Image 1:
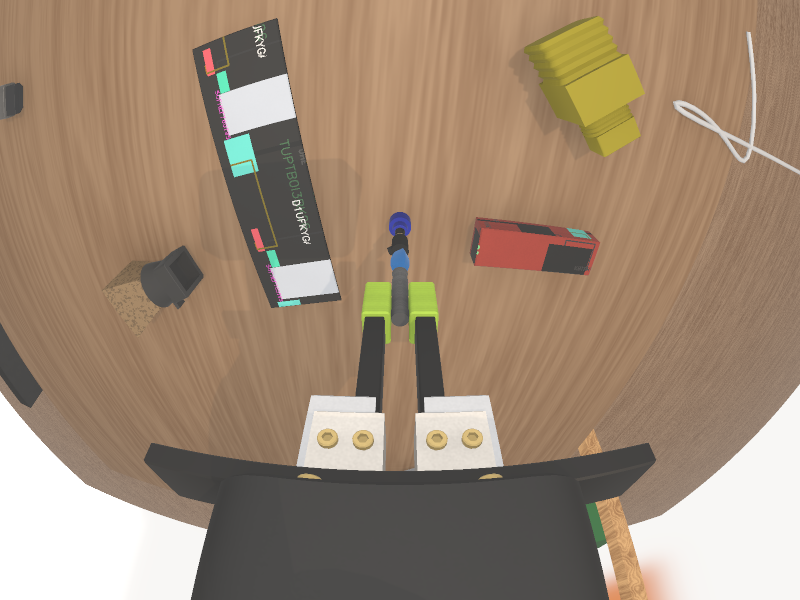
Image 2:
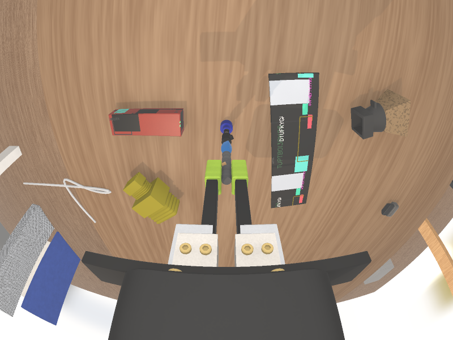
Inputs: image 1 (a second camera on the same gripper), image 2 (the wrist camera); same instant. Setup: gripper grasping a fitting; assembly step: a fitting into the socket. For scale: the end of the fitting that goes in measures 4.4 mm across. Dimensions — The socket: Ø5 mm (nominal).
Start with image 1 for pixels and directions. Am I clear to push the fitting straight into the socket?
Yes. It's lined up and straight, so slide it straight in.
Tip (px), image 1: x=399, y=236
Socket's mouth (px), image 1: x=399, y=232
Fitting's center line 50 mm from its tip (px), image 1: x=399, y=292
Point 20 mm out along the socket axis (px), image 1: x=399, y=250
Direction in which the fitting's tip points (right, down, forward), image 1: [0.00, -0.58, 0.81]
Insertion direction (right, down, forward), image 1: [0.00, -0.58, 0.81]
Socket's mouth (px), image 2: x=226, y=131
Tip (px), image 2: x=226, y=133
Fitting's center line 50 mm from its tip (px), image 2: x=226, y=165
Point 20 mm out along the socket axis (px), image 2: x=226, y=141
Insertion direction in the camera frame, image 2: [0.00, -0.58, 0.81]
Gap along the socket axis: 5.0 mm
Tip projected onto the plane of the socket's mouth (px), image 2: x=226, y=131
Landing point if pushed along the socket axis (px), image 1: x=399, y=232
